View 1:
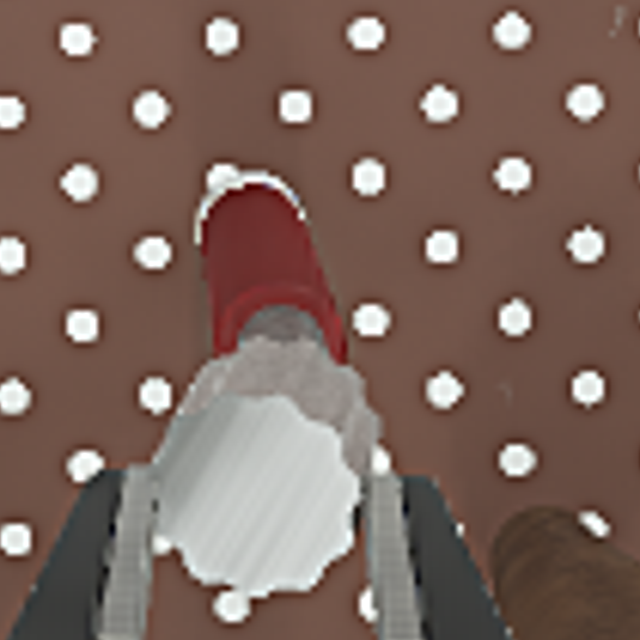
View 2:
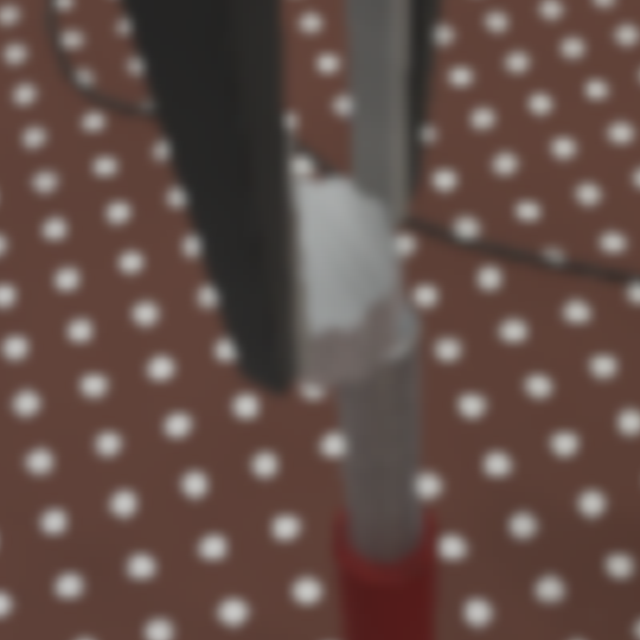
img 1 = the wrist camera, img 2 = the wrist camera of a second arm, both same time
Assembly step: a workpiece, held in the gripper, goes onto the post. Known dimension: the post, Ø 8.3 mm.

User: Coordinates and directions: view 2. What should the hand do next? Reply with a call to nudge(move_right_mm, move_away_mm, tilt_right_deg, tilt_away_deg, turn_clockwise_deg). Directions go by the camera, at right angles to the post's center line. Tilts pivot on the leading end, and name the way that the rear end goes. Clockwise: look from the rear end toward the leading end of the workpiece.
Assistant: nudge(4.7, 0.0, 2, 12, 0)
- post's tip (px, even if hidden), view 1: (312, 478)
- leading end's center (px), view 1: (281, 432)
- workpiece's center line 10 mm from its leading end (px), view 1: (260, 478)
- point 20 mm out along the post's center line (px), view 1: (332, 560)
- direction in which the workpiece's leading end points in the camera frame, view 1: [0.22, -0.13, 0.97]
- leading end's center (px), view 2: (324, 313)
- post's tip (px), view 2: (375, 320)
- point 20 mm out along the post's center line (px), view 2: (369, 184)
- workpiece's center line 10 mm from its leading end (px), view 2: (315, 269)
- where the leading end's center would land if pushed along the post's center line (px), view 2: (325, 324)
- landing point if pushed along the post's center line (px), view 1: (279, 426)
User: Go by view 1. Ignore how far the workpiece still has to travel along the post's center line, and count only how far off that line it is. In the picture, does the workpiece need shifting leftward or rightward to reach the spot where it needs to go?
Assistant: It needs shifting rightward.
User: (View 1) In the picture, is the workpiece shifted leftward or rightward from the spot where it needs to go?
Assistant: It's shifted leftward.
